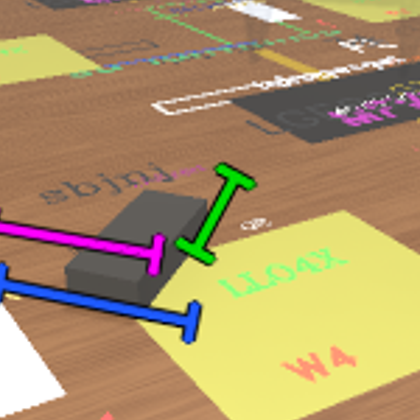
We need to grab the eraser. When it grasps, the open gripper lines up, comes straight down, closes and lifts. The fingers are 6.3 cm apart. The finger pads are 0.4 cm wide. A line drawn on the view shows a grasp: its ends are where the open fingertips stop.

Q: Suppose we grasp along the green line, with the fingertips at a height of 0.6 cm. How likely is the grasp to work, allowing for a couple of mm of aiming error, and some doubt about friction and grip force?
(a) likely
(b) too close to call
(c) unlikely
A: c
